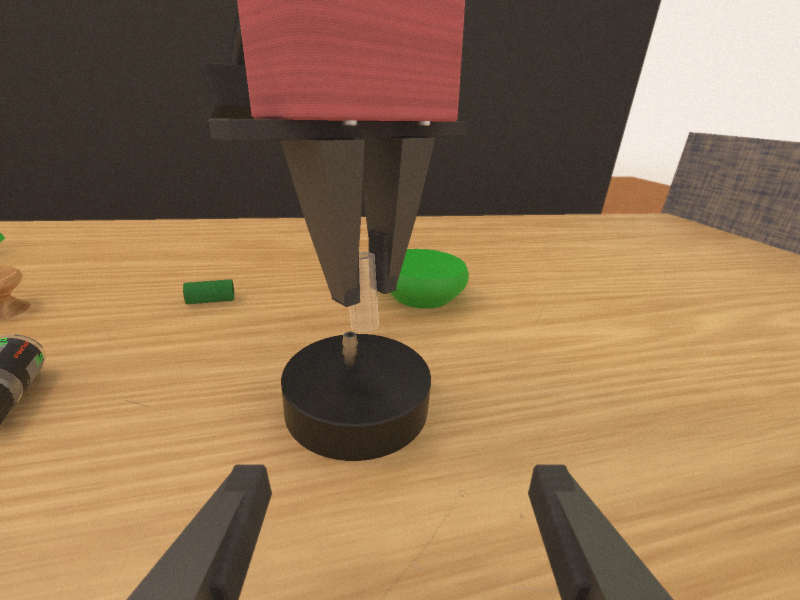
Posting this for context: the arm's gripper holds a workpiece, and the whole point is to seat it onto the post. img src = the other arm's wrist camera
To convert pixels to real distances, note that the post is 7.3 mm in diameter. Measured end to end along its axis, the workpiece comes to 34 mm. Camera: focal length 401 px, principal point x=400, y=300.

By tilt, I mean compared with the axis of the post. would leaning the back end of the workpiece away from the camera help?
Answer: no

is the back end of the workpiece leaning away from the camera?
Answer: yes

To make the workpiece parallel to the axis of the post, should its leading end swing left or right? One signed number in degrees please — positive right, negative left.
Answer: -4.9

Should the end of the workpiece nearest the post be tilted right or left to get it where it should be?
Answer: left

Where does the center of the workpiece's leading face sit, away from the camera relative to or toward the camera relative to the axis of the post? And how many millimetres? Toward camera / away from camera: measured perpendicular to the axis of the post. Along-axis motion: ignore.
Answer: away, 5 mm

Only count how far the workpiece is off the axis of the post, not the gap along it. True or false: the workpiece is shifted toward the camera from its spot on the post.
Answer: False

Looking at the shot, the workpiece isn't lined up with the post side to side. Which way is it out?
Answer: Right

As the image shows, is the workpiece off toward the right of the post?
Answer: Yes
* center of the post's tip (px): x=350, y=334
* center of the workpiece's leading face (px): x=365, y=326
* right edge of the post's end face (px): x=356, y=334
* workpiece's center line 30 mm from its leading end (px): x=360, y=264
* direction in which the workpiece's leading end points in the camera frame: [0.04, 0.94, 0.35]
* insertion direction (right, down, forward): [-0.06, 0.89, 0.44]
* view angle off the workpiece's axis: 66.0 degrees
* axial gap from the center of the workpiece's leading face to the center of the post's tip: 1 mm
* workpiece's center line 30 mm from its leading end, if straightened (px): x=366, y=267
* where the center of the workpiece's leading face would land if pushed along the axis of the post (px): x=365, y=329
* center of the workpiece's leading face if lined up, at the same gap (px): x=350, y=332
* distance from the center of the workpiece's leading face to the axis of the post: 8 mm
